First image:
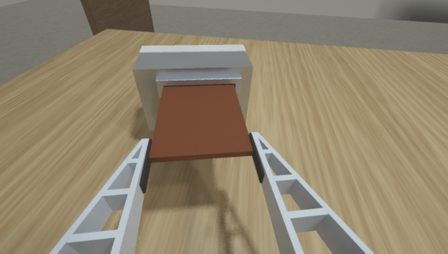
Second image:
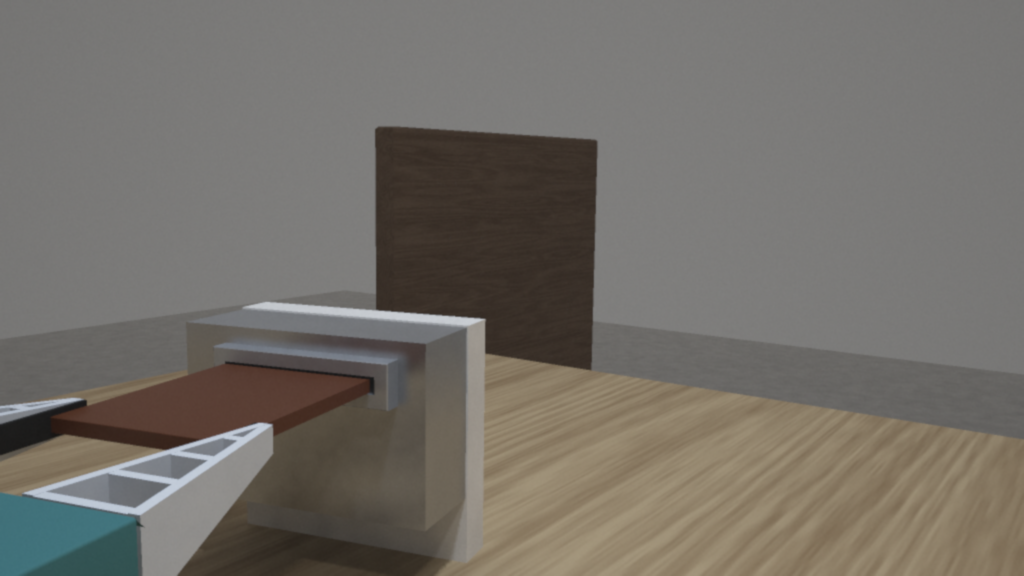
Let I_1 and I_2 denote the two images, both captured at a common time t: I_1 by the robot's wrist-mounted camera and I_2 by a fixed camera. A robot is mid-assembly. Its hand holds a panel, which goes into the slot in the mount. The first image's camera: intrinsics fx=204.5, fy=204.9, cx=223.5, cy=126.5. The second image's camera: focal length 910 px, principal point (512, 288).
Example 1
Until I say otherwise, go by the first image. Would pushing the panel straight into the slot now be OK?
No. Move the panel 0.9 mm to the right. Then slide it straight in.
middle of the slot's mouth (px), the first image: (200, 87)
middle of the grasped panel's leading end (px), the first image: (199, 88)
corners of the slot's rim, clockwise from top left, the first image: (162, 85), (235, 83), (235, 89), (164, 92)
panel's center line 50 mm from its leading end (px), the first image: (200, 120)
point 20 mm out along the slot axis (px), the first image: (200, 99)
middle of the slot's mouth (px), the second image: (297, 377)
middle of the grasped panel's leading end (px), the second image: (294, 377)
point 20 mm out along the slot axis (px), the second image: (267, 388)
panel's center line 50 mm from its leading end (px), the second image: (213, 407)
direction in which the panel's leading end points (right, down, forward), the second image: [0.36, -0.12, 0.93]
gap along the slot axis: 0.3 mm
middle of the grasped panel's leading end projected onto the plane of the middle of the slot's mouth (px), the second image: (295, 377)
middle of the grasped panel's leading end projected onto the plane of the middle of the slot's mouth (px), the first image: (199, 88)
